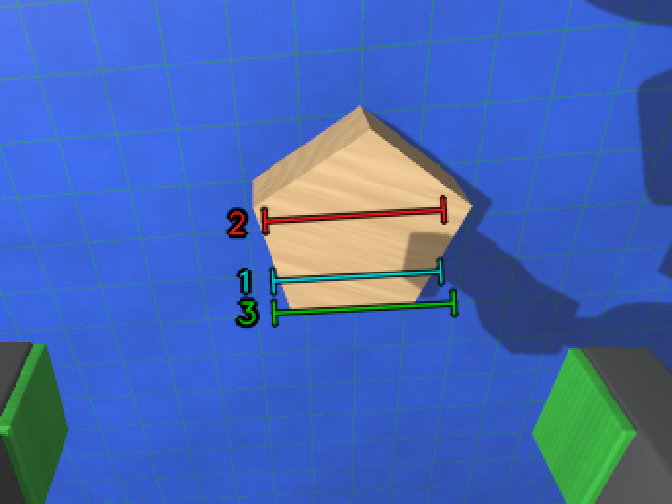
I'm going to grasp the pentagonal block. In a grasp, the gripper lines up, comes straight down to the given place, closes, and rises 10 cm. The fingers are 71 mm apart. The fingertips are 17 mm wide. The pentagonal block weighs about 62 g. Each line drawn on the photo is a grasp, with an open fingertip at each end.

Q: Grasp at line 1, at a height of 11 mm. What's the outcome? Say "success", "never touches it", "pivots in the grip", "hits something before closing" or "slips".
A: success
